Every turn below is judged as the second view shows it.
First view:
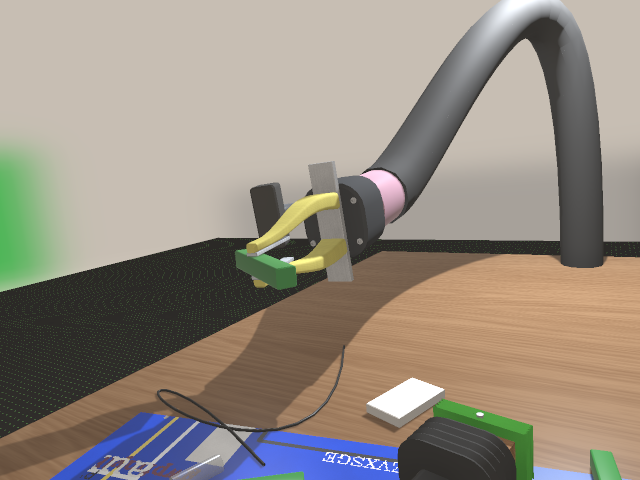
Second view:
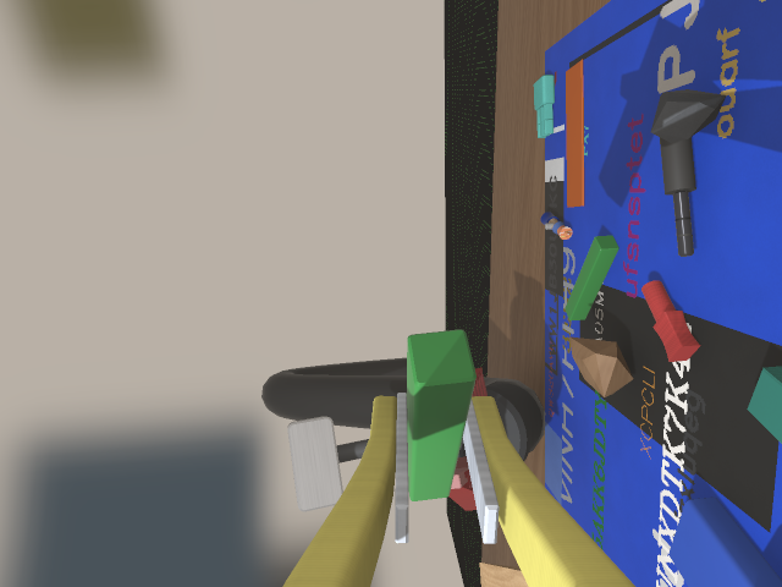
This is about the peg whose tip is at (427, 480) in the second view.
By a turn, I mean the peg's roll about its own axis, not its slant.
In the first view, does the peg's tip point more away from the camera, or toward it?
Toward

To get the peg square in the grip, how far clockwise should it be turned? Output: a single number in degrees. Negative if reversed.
7

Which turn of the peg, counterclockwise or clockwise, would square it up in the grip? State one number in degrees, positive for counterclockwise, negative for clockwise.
-7
